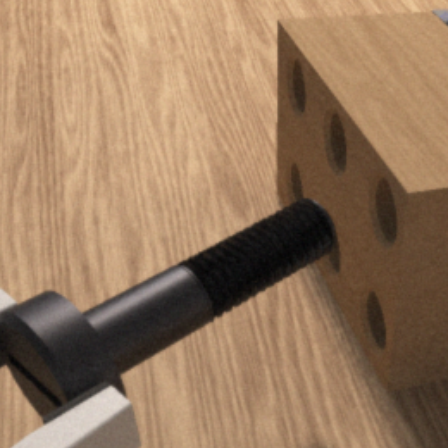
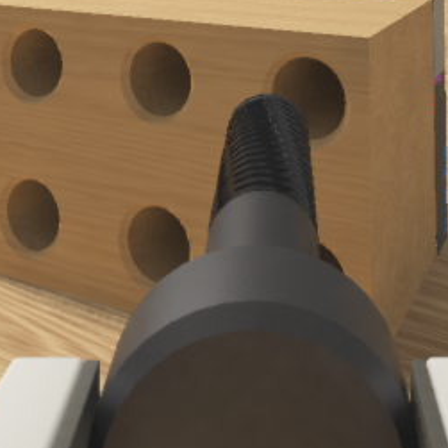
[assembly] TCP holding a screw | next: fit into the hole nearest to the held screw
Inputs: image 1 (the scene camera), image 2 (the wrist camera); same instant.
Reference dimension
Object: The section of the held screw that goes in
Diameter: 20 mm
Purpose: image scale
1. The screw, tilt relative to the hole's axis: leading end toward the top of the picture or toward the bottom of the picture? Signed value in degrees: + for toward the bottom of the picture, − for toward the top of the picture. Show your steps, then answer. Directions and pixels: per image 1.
Leading end at [317, 225]
50 mm back along its center line: [187, 296]
If it were straight, that would be at [155, 249]
The difference has a component of 50.5 px toward the bottom of the picture
At about 3.43 px/mm, that's 50.5 / 3.43 = 14.7 mm
Its back end leans asin(14.7 / 50) = 17° that way, so its leading end points toward the top of the picture
Answer: -17

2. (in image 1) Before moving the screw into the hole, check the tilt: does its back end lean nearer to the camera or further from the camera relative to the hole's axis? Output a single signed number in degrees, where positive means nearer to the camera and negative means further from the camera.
+18
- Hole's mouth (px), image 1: [382, 211]
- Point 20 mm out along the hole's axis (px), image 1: [323, 219]
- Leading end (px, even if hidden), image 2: [267, 133]
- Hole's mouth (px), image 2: [305, 99]
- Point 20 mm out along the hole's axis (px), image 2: [273, 121]
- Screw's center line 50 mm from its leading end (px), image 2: [262, 249]
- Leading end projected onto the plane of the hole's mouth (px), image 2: [303, 107]
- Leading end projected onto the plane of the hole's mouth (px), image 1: [381, 215]

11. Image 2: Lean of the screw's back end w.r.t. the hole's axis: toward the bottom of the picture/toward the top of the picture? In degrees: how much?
Down, 4 degrees

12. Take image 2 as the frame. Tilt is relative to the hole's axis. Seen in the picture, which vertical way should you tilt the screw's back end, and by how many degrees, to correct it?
Up, 4°
